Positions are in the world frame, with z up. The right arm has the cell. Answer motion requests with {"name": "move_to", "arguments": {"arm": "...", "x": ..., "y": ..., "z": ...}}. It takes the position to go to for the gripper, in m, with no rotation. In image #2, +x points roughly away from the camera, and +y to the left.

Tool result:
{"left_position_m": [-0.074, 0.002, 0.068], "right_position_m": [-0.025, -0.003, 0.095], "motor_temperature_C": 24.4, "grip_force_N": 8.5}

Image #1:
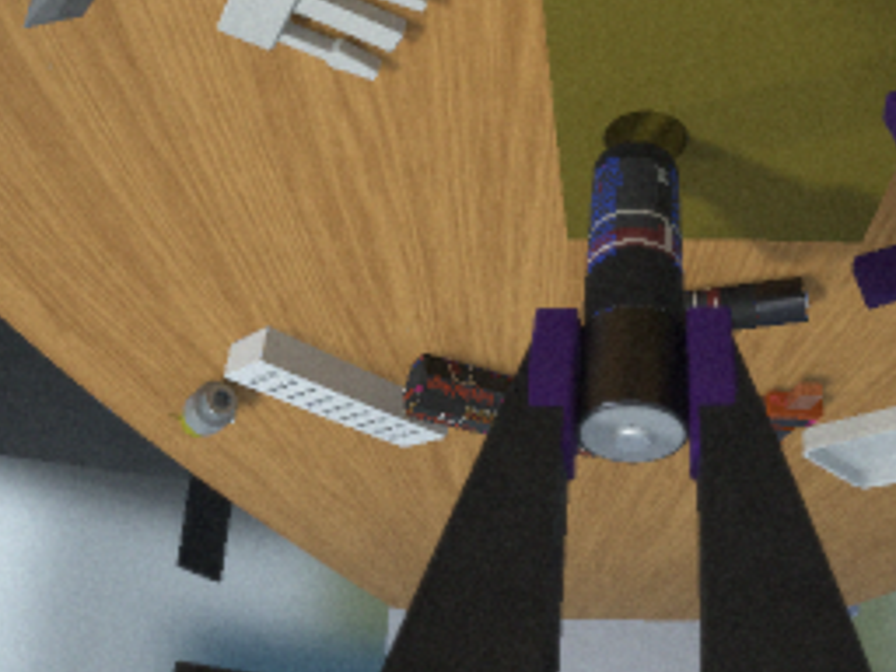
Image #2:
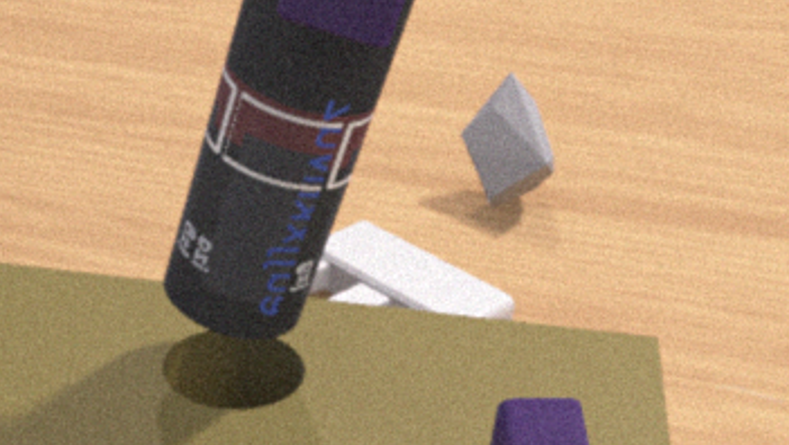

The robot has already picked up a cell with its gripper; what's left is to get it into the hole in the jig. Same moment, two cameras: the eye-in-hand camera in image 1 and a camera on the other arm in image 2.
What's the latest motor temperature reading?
24.4 C
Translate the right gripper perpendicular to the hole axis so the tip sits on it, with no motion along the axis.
{"name": "move_to", "arguments": {"arm": "right", "x": -0.027, "y": -0.004, "z": 0.095}}
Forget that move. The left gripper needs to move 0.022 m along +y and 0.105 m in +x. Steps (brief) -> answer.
Now at [-0.074, 0.002, 0.068]
Move by [0.105, 0.022, 0.000]
x: -0.074 + 0.105 = 0.031
y: 0.002 + 0.022 = 0.024
z: 0.068 + 0.000 = 0.068
Answer: {"name": "move_to", "arguments": {"arm": "left", "x": 0.031, "y": 0.024, "z": 0.068}}
